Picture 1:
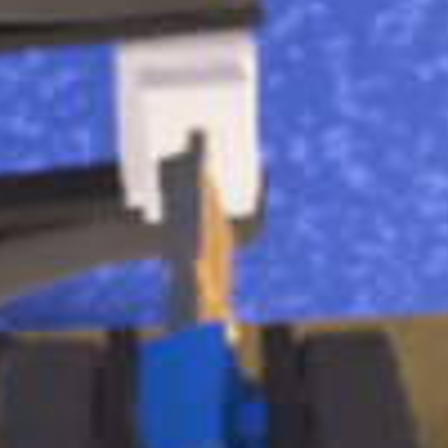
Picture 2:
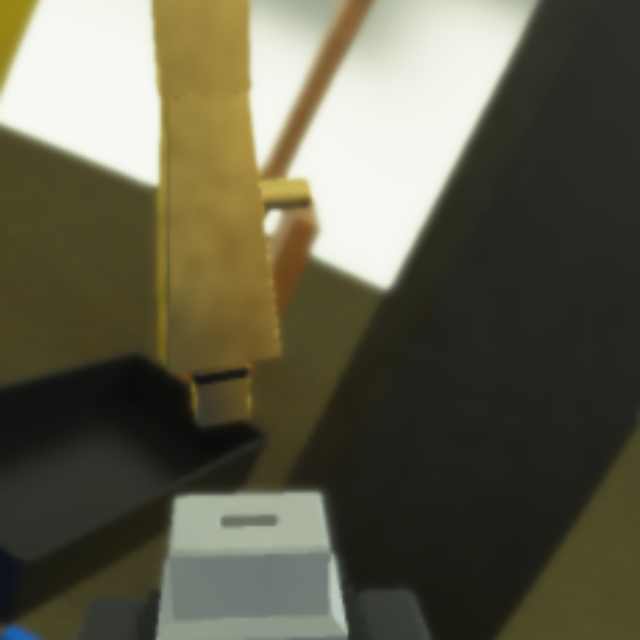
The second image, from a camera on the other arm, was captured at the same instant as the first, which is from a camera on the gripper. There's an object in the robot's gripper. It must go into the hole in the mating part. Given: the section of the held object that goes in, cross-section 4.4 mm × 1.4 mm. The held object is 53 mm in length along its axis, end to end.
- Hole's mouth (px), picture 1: (197, 152)
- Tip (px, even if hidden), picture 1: (193, 174)
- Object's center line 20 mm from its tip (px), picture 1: (195, 267)
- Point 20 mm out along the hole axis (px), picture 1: (221, 238)
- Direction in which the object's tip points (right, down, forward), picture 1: [-0.05, -0.33, 0.94]
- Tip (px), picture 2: (222, 419)
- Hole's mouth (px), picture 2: (248, 519)
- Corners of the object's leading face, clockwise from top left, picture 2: (194, 420), (246, 410), (251, 418), (198, 427)
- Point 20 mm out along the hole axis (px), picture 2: (242, 294)
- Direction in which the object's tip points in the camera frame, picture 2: [0.03, 0.85, 0.52]
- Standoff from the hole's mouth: 10.0 mm
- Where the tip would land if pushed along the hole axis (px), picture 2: (227, 527)
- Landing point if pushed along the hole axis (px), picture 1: (183, 135)

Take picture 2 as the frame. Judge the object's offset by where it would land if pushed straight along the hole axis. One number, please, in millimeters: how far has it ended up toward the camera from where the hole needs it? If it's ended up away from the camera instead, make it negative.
+1.3 mm

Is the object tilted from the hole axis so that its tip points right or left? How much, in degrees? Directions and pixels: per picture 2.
1° right

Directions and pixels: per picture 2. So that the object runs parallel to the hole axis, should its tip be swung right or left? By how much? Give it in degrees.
1° left

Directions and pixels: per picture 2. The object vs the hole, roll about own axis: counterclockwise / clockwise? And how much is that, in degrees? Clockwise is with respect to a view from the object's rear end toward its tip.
16° counterclockwise

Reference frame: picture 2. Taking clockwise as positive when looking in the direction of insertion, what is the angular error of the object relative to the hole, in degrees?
-16°

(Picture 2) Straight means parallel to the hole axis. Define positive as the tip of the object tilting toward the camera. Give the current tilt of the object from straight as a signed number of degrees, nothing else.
-5

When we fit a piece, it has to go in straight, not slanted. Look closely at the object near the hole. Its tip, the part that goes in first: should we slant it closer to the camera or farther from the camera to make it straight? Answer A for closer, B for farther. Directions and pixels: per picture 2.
A
